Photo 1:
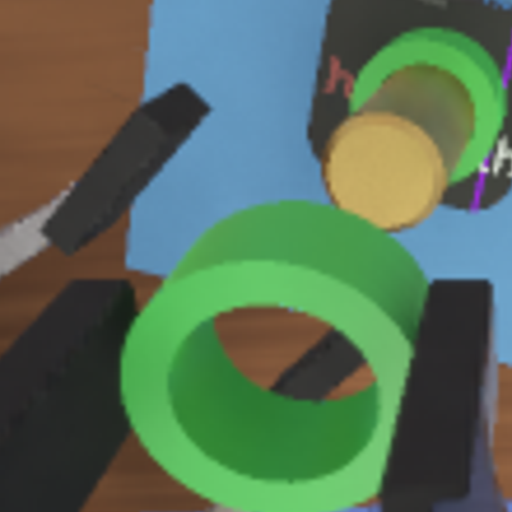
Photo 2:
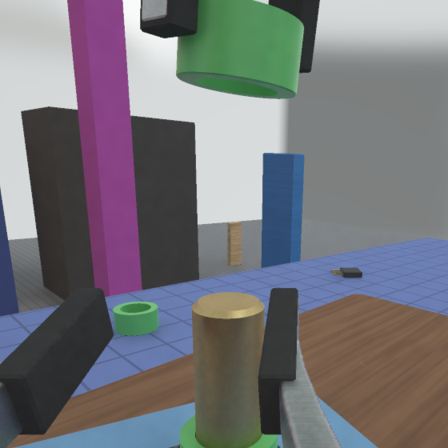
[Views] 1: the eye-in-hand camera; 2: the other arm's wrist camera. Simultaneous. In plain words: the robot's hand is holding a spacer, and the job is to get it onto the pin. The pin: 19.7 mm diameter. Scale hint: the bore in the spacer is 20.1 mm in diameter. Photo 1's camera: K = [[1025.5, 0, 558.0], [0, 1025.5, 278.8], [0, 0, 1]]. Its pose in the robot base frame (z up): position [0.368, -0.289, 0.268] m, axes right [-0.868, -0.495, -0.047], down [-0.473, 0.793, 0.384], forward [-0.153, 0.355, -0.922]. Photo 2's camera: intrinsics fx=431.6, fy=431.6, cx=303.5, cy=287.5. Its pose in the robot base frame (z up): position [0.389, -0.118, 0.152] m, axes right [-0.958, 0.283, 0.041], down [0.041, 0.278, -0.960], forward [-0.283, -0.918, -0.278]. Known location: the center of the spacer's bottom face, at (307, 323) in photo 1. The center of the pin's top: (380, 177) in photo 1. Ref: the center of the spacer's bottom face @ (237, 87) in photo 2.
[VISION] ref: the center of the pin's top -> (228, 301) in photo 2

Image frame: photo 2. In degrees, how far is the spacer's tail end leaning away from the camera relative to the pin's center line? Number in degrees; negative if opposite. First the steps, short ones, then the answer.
If it were straight, the spacer would be seen about 98° from end-on
It's seen about 98° from end-on
Its tail end leans 98 - 98 = 0°
So: 0
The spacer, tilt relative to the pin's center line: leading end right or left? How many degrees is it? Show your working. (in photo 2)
Leading end at (237, 87)
10 mm back along its center line: (241, 42)
If it were straight, that would be at (237, 41)
The difference has a component of 3.6 px right
At about 4.28 px/mm, that's 3.6 / 4.28 = 0.8 mm
Its tail end leans asin(0.8 / 10) = 5° that way, so its leading end points left
So: Left, 5°
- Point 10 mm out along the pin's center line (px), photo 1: (367, 196)
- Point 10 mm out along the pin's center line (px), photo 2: (228, 265)
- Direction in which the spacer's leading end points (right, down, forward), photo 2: [-0.13, 0.95, 0.28]
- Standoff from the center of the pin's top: 54.1 mm
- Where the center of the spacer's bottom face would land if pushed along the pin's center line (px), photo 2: (237, 298)
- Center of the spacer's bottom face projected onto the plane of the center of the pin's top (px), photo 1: (400, 177)
